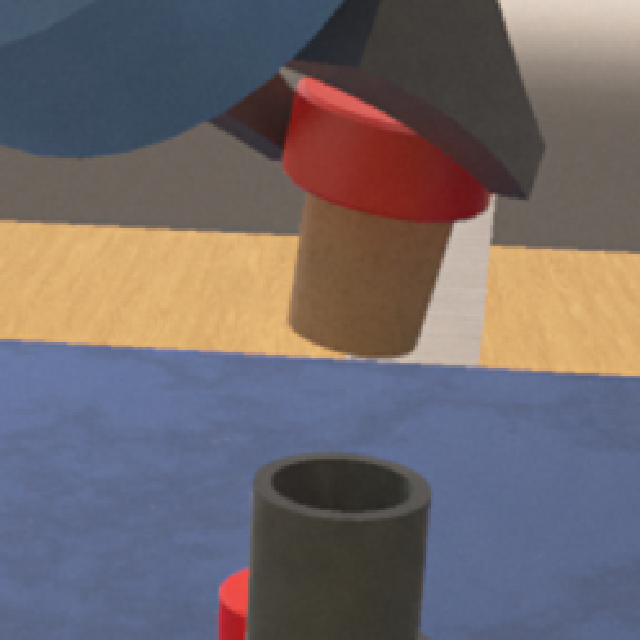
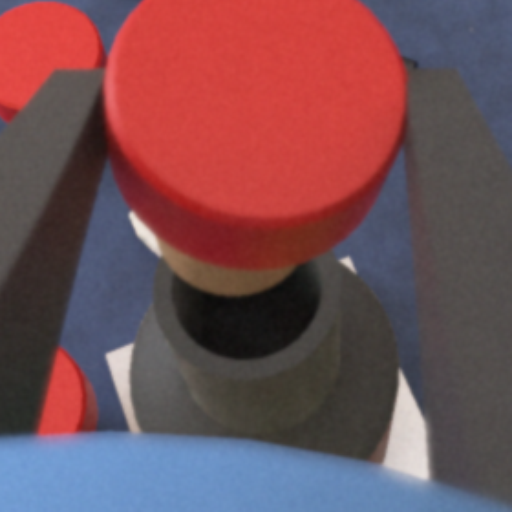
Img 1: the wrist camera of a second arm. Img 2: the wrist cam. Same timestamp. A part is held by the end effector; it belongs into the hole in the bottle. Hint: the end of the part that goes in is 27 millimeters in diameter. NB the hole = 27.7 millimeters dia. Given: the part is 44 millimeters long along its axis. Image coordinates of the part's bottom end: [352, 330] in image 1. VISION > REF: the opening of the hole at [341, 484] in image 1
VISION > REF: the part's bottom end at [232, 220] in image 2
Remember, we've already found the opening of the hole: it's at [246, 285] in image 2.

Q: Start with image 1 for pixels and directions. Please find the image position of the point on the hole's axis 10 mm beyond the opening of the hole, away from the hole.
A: [345, 436]

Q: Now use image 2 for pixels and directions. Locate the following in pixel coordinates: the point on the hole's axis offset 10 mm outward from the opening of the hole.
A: [242, 266]

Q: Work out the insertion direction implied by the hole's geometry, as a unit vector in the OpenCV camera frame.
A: [0.00, 0.47, 0.88]

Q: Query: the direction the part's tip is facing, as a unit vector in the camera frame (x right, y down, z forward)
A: [-0.16, 0.46, 0.87]

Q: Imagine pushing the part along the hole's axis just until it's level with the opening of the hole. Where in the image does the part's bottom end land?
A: [246, 286]

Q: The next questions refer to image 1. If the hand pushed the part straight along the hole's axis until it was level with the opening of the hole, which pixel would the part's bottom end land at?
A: [341, 484]

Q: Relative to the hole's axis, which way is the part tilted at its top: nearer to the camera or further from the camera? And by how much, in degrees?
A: nearer, 5°

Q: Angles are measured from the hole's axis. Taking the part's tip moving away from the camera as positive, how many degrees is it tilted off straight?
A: 5°

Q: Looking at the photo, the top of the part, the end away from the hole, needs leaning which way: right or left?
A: left

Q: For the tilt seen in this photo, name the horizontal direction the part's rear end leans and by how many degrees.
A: Right, 8°

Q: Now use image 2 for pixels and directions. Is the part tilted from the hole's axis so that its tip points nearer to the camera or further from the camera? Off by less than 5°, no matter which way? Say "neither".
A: neither

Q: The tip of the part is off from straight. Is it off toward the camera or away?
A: away
